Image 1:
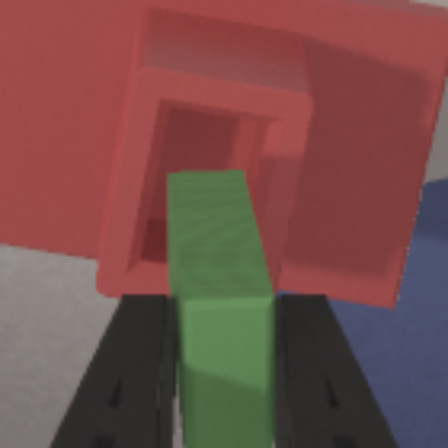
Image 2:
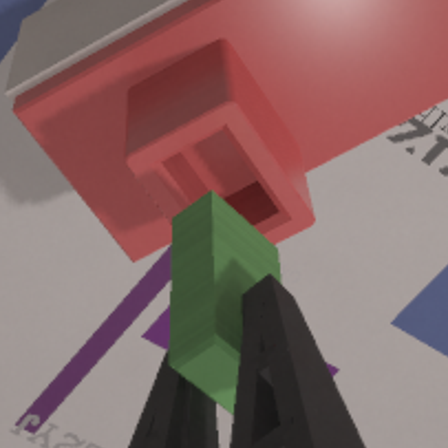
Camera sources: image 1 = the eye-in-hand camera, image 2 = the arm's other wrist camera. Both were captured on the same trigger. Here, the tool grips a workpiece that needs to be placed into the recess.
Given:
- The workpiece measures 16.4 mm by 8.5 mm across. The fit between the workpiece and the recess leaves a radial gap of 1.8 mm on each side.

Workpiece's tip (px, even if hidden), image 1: (205, 237)
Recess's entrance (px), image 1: (204, 197)
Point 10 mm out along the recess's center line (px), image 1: (205, 235)
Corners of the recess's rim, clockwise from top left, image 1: (169, 111), (269, 128), (237, 282), (139, 265)
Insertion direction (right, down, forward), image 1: [-0.02, -0.19, 0.98]
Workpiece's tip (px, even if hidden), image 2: (225, 230)
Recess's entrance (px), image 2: (221, 192)
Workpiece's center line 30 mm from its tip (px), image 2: (231, 374)
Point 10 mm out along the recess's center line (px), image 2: (225, 228)
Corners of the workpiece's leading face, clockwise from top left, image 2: (178, 215), (211, 191), (271, 245), (239, 267)
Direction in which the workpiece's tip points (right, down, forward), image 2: [-0.03, -0.46, 0.89]
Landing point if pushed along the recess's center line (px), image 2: (221, 192)
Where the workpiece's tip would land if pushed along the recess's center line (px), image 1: (204, 197)
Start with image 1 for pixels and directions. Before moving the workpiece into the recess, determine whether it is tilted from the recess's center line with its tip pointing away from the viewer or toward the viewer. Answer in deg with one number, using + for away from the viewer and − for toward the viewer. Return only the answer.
1
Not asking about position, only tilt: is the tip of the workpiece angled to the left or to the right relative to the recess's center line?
Left
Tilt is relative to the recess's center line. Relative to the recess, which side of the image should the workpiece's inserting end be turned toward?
Right
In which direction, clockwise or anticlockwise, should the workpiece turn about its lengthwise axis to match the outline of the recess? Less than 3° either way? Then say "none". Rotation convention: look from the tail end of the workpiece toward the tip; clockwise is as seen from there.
Clockwise
